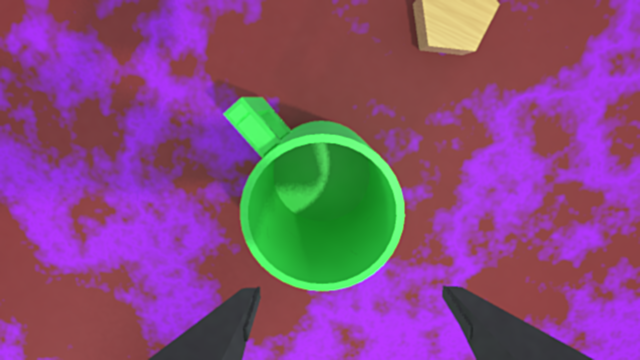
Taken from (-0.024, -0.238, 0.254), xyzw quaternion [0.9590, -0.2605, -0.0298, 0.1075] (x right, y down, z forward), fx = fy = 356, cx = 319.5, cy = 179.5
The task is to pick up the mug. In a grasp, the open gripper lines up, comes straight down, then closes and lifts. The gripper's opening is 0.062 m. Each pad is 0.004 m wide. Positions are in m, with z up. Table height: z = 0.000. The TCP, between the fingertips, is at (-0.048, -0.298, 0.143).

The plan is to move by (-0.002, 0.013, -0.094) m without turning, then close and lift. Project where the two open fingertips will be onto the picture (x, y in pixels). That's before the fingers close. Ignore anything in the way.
(271, 192) and (376, 191)

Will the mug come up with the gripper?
No

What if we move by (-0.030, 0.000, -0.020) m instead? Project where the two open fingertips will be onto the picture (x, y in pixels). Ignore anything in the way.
(206, 299) and (359, 298)

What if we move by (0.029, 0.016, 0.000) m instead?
(310, 212) and (502, 210)

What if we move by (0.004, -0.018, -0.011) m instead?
(298, 307) and (461, 306)

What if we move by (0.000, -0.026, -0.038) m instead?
(303, 293) and (438, 292)
